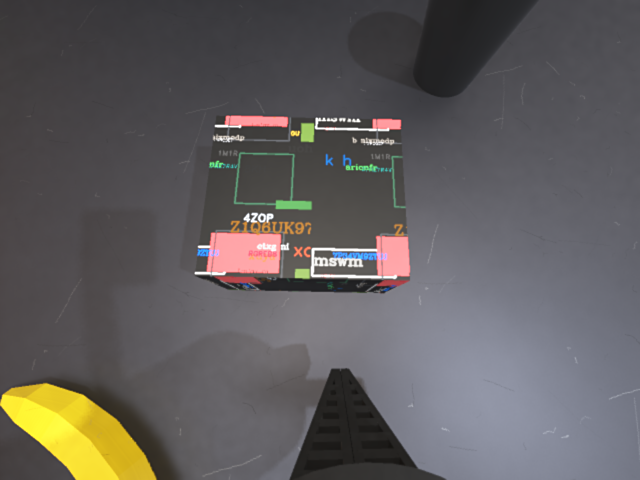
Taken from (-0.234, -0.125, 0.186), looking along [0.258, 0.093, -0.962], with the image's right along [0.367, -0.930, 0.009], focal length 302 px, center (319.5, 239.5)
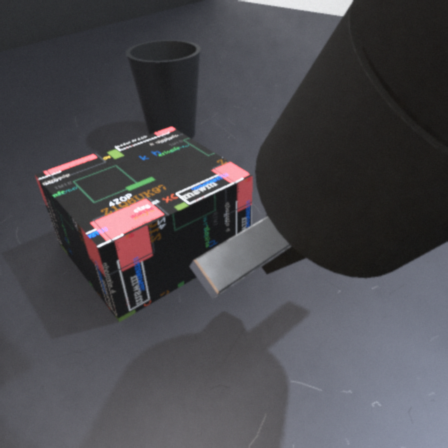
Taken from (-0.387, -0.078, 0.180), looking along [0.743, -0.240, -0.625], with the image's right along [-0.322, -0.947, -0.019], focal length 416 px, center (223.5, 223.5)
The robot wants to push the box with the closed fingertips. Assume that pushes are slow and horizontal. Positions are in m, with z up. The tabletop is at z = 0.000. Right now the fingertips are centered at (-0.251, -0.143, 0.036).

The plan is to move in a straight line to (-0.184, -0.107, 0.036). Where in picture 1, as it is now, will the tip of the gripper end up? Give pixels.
(320, 221)

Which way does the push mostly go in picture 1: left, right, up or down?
up

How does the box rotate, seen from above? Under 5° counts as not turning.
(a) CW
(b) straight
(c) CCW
c

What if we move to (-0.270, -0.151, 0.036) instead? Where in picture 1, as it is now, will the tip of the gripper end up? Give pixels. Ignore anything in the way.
(341, 427)

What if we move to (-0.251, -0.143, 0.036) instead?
(340, 377)

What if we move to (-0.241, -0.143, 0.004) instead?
(341, 351)

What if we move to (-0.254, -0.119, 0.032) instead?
(290, 363)

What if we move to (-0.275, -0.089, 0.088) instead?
(148, 415)

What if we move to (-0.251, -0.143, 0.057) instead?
(343, 387)
